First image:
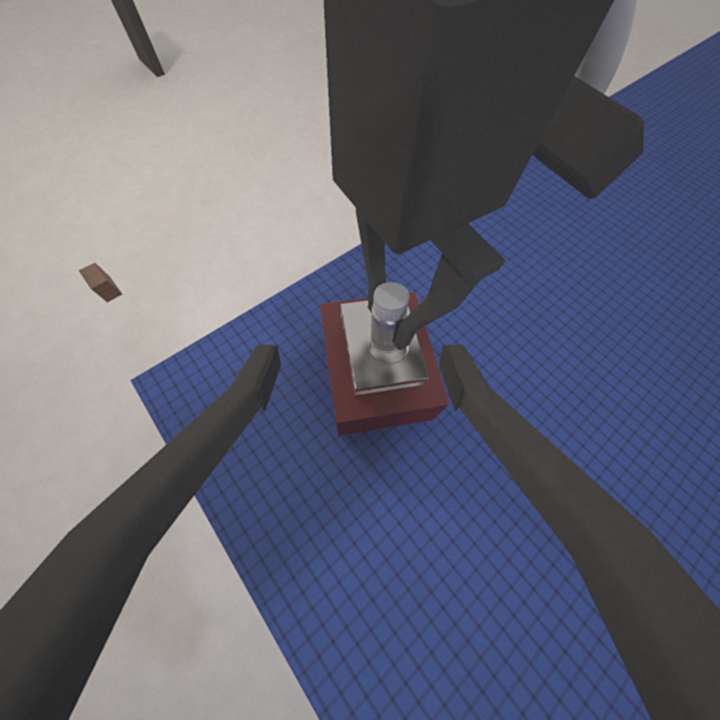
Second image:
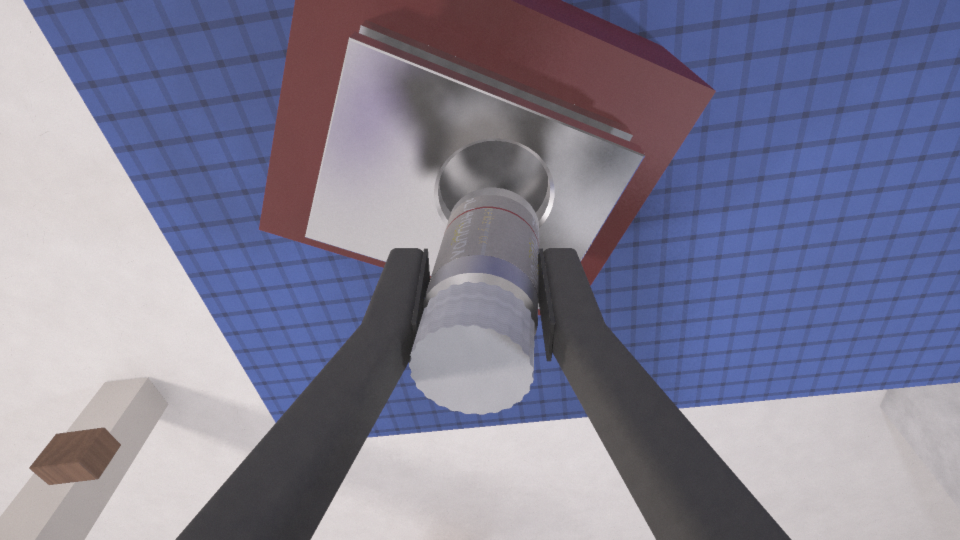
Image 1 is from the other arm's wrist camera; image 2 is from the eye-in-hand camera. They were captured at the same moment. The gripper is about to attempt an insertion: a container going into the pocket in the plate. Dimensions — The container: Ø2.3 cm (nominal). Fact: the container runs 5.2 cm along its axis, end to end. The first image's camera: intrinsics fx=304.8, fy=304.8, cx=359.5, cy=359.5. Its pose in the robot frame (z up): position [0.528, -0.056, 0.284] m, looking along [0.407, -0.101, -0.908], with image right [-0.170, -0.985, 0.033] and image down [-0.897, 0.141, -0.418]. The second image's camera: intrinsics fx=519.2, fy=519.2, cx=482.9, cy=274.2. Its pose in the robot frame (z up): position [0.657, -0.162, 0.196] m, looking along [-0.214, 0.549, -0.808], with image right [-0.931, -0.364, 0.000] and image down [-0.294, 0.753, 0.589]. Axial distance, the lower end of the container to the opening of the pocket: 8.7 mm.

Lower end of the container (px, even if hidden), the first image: [385, 342]
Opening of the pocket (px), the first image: [388, 345]
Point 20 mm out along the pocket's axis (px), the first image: [391, 332]
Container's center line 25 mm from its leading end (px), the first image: [388, 322]
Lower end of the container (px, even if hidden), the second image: [494, 225]
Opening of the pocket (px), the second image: [494, 196]
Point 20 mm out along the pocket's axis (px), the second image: [495, 236]
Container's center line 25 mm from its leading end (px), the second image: [485, 282]
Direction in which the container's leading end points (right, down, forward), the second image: [0.10, -0.57, 0.81]
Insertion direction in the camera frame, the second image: [0.00, -0.59, 0.81]
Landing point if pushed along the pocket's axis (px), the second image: [493, 208]
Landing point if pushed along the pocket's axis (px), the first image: [384, 347]

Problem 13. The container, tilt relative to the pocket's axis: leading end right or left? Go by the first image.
Right

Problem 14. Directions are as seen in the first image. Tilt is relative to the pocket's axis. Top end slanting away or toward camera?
away

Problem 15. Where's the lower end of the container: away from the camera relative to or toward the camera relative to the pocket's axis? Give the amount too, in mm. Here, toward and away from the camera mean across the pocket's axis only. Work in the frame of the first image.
3 mm toward

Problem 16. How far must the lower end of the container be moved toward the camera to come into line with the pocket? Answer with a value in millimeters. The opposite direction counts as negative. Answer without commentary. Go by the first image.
-3

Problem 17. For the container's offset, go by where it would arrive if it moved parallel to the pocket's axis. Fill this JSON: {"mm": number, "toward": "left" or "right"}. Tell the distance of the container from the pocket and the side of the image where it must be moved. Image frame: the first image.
{"mm": 3, "toward": "right"}
